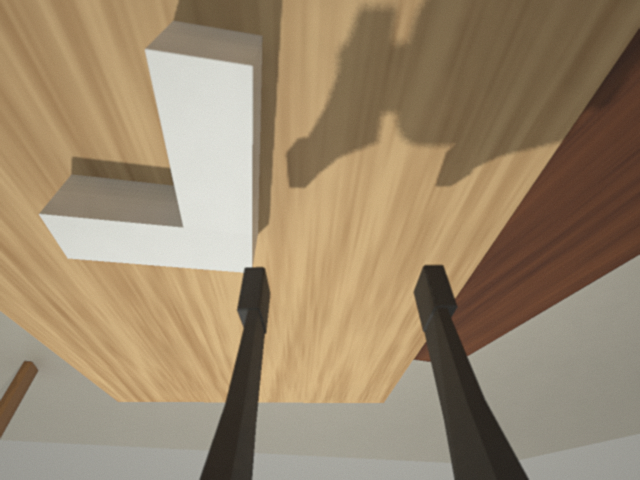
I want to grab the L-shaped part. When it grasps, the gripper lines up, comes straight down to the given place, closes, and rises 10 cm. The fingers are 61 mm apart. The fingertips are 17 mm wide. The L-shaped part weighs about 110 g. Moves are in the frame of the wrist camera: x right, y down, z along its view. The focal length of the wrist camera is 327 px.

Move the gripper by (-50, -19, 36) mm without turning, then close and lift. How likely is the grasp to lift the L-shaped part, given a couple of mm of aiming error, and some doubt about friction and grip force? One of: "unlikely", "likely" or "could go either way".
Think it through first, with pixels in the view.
Open fingertips: (182, 234) and (299, 233)
Their height above the table: 11 mm
Way in: a finger hits the L-shaped part at (165, 245).
Answer: unlikely

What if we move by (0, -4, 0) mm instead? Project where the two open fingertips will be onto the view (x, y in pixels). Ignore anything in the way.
(268, 270) and (417, 268)

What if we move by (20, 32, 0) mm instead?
(316, 359) and (465, 357)

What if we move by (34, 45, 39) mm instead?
(344, 356) and (459, 354)
